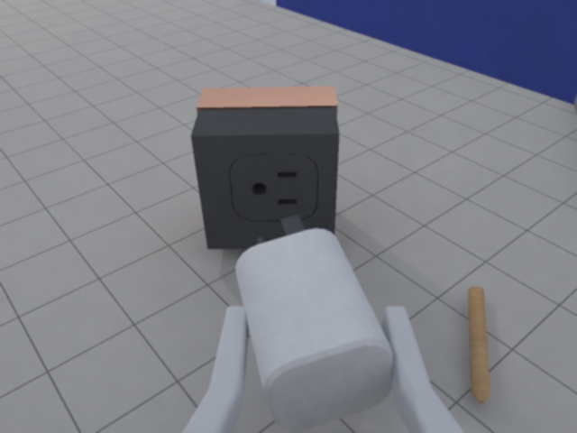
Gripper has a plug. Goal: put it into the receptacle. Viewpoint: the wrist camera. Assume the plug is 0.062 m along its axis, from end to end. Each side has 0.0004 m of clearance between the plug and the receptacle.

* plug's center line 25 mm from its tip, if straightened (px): [276, 288]
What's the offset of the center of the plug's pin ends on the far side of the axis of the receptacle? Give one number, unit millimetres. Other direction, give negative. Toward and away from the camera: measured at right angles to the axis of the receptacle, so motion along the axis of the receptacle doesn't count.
-2
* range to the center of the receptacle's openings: 20.2 cm
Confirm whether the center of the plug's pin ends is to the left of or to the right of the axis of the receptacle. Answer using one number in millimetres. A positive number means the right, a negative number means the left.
2
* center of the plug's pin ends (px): [278, 236]
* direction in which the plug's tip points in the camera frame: [-0.24, -0.59, 0.77]
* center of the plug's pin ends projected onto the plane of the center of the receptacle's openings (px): [279, 185]
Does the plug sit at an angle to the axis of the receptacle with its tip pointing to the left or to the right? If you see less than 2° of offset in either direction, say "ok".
left
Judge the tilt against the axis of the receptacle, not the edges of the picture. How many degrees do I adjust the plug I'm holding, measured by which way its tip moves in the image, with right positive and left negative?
14°
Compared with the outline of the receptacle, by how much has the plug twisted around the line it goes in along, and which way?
Anticlockwise, 9°.
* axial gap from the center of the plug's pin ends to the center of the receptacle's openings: 31 mm
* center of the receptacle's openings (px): [274, 189]
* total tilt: 14°
